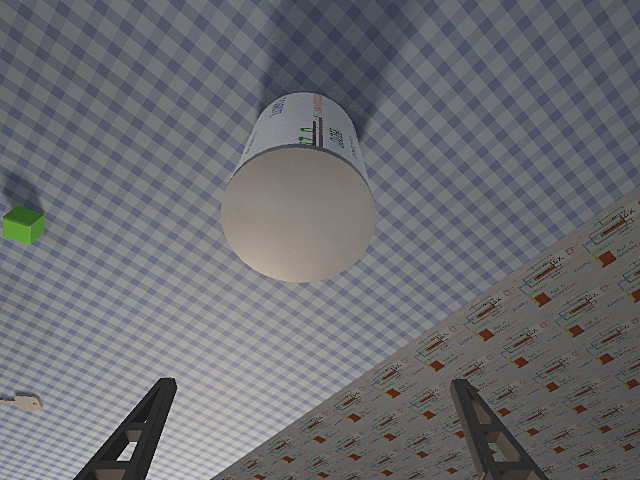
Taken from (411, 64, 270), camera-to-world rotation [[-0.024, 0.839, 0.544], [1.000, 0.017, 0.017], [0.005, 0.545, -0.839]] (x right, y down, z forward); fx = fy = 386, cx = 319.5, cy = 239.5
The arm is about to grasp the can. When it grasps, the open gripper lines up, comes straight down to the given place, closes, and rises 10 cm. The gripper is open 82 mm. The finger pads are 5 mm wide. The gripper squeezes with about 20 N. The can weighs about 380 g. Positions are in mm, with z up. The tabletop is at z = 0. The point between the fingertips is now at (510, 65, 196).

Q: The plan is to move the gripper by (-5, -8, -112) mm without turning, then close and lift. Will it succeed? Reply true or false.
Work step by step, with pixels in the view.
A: Open fingertips: (224, 198) and (377, 199)
Their height above the table: 84 mm
Way in: clear.
The fingers overlap it by 26 mm from their tips.
Width at the pads: 73 mm
Once gripped, the pads press on it head-on.
Weight: about 380 g
Center of mass: (302, 175), 2 mm horizontally from the middle of where it's gripped
The pads can hold that.
Answer: true

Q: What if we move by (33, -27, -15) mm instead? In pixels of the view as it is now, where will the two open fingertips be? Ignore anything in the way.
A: (131, 404) and (349, 404)

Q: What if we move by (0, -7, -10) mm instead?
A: (162, 356) and (418, 357)
